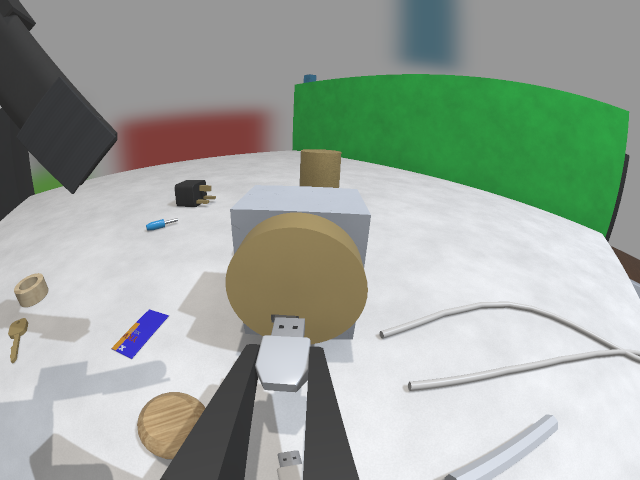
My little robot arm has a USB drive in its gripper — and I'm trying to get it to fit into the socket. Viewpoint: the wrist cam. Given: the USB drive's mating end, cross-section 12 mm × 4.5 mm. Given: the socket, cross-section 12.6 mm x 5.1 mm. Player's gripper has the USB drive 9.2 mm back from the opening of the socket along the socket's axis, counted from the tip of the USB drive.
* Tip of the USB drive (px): x=290, y=321
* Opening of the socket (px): x=284, y=319
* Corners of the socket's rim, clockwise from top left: x=270, y=314, x=298, y=315, x=298, y=324, x=271, y=322
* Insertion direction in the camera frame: [0.01, -0.41, 0.91]
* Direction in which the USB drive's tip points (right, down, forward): [0.02, -0.41, 0.91]
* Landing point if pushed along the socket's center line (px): x=292, y=307
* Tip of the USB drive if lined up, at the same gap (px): x=282, y=333
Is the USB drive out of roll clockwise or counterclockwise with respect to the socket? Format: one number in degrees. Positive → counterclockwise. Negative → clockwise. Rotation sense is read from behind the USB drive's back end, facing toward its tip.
2
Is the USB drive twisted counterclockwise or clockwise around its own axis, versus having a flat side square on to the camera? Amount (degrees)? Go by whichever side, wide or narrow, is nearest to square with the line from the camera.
Counterclockwise, 10 degrees
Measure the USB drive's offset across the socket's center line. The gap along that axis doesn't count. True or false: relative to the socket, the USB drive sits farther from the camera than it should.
False
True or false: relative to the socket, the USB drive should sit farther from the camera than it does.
True
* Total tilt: 1 degree
